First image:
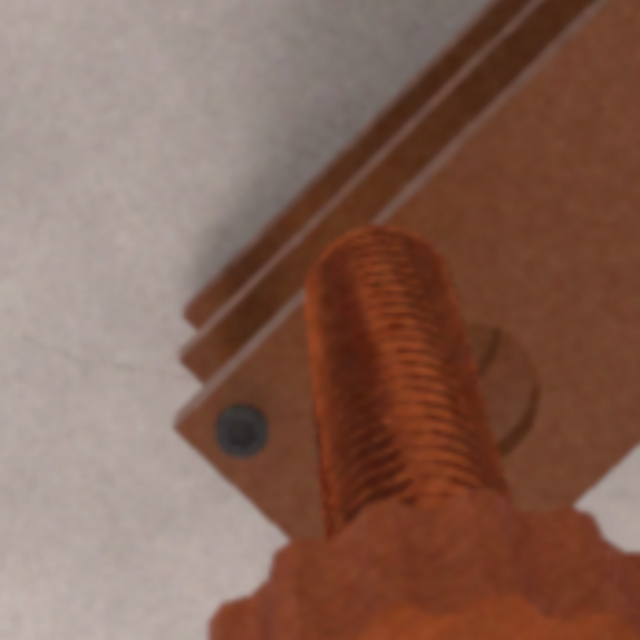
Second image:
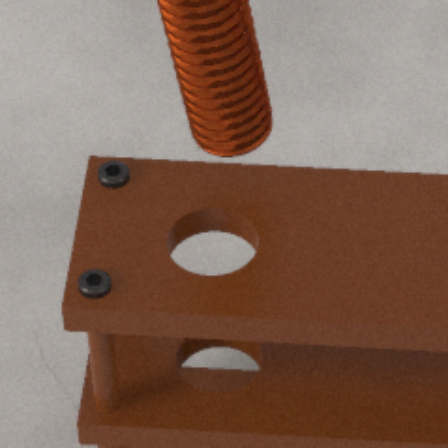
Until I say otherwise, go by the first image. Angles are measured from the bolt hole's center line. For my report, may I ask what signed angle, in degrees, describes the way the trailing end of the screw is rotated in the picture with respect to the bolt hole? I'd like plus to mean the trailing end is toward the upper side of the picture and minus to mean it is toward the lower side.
-9°

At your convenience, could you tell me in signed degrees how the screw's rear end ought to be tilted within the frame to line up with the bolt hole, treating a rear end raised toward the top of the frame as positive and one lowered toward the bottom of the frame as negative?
+9°

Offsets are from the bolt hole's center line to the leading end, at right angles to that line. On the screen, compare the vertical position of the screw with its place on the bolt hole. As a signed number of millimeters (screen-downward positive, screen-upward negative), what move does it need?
+14 mm

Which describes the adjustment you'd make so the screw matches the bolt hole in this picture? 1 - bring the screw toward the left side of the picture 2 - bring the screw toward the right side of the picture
2
